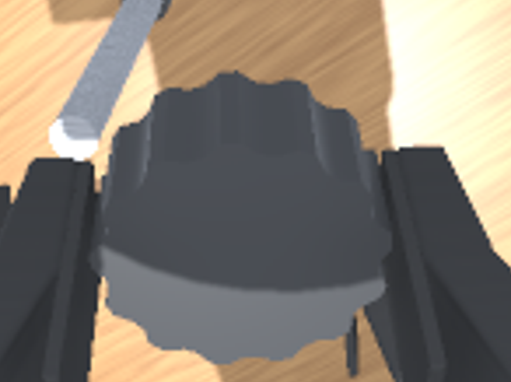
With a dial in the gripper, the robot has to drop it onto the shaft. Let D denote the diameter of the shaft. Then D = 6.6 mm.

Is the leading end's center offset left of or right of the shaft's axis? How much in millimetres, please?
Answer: 22.1 mm right
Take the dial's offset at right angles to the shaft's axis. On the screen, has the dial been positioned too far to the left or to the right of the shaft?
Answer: It has been positioned too far to the right.
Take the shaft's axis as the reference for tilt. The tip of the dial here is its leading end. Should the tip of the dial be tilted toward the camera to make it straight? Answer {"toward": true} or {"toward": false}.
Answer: {"toward": false}
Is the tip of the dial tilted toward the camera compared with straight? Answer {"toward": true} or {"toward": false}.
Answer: {"toward": true}
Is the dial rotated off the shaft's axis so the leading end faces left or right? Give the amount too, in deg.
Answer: 8 degrees left
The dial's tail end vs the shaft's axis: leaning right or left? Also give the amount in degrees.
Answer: 8 degrees right
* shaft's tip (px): (73, 138)
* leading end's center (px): (239, 188)
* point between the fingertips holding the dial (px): (238, 201)
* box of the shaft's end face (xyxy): [49, 116, 97, 159]
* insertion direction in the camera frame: [0.09, -0.32, 0.94]
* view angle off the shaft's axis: 30 degrees
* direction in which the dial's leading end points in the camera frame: [-0.01, -0.47, 0.88]
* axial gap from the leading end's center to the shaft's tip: 11.0 mm
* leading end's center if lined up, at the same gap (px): (53, 177)
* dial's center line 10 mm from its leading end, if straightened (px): (232, 231)
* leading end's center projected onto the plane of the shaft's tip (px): (246, 147)
